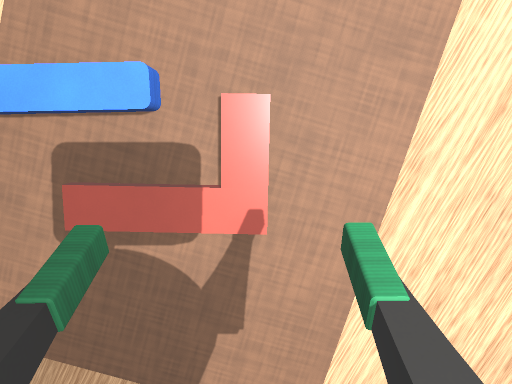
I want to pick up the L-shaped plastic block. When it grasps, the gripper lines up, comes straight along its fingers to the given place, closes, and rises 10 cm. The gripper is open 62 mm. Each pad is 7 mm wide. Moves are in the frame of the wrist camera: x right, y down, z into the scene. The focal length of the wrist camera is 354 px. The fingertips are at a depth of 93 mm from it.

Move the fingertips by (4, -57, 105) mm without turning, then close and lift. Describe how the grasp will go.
It's held firmly, and lifts cleanly.

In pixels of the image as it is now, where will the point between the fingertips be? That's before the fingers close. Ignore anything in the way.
(247, 112)

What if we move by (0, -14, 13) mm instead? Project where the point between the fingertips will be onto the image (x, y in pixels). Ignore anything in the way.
(227, 186)

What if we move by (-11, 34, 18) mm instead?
(193, 336)

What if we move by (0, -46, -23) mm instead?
(212, 21)
